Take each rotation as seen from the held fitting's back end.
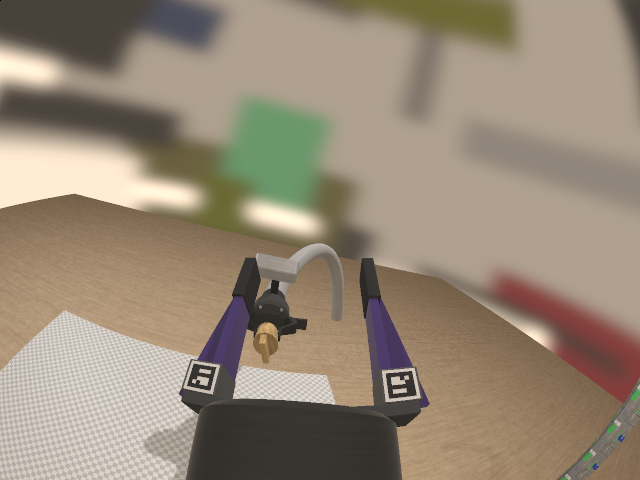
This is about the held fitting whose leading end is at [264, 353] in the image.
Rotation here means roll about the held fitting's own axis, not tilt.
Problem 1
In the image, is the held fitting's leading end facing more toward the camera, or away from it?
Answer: toward
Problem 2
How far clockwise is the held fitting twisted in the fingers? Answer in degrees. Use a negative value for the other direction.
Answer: 12
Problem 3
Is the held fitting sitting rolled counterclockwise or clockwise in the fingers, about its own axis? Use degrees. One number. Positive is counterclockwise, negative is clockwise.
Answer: -12
